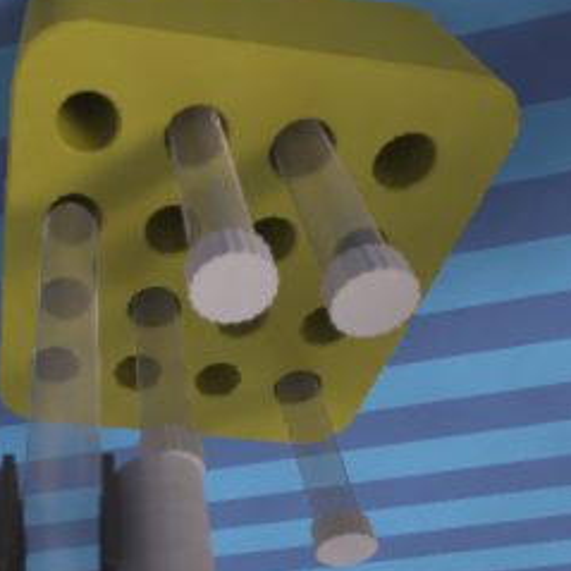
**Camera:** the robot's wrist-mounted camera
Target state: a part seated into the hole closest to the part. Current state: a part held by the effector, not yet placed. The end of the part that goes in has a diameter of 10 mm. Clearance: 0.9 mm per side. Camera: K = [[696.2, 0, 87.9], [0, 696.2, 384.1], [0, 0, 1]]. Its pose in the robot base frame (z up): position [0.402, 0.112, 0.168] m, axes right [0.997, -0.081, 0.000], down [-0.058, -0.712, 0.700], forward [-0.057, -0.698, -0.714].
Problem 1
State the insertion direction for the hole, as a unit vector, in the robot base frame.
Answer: [0.00, 0.00, -1.00]

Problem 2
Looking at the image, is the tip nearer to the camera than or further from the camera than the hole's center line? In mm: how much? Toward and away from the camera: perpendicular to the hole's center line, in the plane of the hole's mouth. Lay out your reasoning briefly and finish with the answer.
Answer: Tip at (70, 224), hole at (74, 220)
Gap along the axis ≈ 10.2 mm
Pushed straight in, it lands at (71, 197)
Its miss has a component of 23.3 px nearer to the camera
Scale that way ≈ 4.34 px/mm
Offset = 23.3 / 4.34 = 5.4 mm
Answer: Nearer, 5.4 mm

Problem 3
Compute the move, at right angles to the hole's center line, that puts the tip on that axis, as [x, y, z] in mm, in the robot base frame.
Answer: [0.2, -5.4, 0.0]

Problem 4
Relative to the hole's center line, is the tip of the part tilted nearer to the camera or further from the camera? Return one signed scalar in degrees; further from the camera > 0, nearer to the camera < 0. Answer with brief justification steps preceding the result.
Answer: Tip at (70, 224)
50 mm back along its center line: (64, 418)
If it were straight, that would be at (63, 414)
The difference has a component of 3.2 px further from the camera
At about 4.84 px/mm, that's 3.2 / 4.84 = 0.7 mm
Its tail end leans asin(0.7 / 50) = 1° that way, so its tip points nearer to the camera
Answer: -1

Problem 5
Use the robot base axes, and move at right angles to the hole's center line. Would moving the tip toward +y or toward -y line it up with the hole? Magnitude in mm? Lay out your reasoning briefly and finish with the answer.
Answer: Move to the right ≈ 0.8 mm, along [0.99, -0.12, 0.00]
Move further from the camera ≈ 5.4 mm, along [-0.12, -0.99, 0.00]
y: 0.8 × -0.12 + 5.4 × -0.99 = -5.4 mm
Answer: -y, 5.4 mm

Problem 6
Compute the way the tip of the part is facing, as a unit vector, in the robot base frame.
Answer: [0.00, 0.01, -1.00]

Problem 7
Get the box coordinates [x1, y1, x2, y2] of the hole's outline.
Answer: [46, 195, 103, 244]

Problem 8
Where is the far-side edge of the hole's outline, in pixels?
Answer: (73, 244)

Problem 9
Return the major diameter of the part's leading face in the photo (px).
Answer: 47 px

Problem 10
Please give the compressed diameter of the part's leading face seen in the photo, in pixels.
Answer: 40 px

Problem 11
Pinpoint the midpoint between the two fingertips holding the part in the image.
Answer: (61, 502)

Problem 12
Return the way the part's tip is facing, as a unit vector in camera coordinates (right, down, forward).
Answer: [0.00, -0.71, 0.70]

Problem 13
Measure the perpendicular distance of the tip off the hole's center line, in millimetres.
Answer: 5.4 mm
